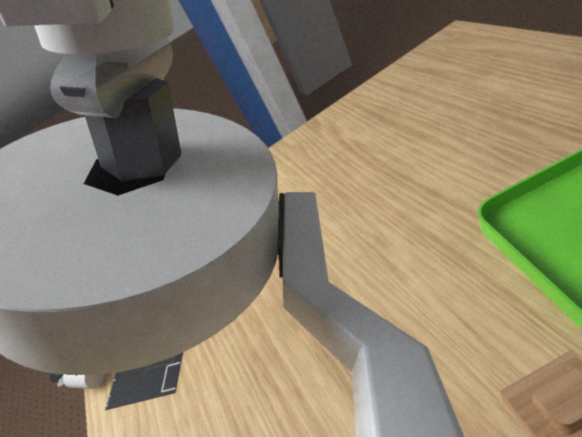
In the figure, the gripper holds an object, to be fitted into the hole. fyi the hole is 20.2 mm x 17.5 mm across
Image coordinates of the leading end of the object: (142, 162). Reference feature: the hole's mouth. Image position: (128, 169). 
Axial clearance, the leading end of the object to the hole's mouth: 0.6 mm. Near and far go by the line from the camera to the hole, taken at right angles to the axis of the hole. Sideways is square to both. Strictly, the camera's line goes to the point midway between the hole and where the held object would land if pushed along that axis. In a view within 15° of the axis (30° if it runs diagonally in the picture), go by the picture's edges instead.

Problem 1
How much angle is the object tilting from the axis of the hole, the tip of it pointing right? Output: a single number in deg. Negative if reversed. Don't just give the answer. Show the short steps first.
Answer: Tip at (142, 162)
20 mm back along its center line: (120, 75)
If it were straight, that would be at (119, 77)
The difference has a component of 2.0 px right
At about 5.2 px/mm, that's 2.0 / 5.2 = 0.4 mm
Its back end leans asin(0.4 / 20) = 1° that way, so its tip points left
So: -1
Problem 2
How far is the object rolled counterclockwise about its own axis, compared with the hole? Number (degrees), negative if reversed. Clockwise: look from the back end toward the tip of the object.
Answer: -16
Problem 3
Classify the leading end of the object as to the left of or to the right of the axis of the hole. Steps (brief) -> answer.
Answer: Tip at (142, 162), hole at (128, 169)
Gap along the axis ≈ 0.6 mm
Pushed straight in, it lands at (143, 164)
Its miss has a component of 15.2 px right
Scale that way ≈ 4.58 px/mm
Offset = 15.2 / 4.58 = 3.3 mm
So: Right
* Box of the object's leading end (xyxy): [105, 146, 178, 181]
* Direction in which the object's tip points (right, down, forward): [0.02, 0.80, 0.60]
